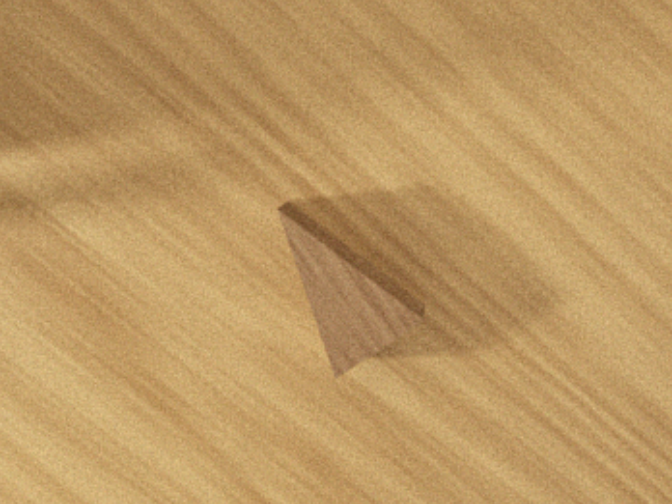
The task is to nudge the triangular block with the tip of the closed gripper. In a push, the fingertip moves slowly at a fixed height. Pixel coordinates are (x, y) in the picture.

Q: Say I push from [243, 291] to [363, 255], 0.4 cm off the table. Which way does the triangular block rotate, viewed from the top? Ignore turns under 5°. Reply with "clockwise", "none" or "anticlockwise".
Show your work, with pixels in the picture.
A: In the picture, it goes mostly right.
The center of mass is at [349, 296]. Projected to the push's height, it's at [351, 292].
The push's line passes above the center of mass.
Pushing right, above the center of mass, turns it clockwise.
Answer: clockwise
